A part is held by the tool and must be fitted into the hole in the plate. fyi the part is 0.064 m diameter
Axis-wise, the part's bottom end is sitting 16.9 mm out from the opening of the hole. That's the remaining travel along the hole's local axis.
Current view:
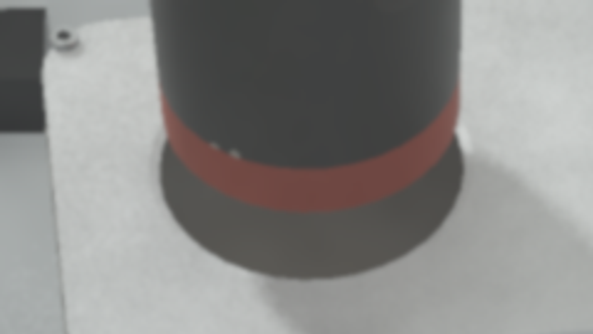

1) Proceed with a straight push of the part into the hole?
Yes. It's lined up and straight, so slide it straight in.
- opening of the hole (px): (311, 163)
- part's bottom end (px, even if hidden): (311, 108)
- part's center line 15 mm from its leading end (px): (309, 57)
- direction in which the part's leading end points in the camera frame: [-0.02, 0.57, 0.82]
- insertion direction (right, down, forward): [-0.02, 0.57, 0.82]
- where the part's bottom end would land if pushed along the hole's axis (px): (314, 164)
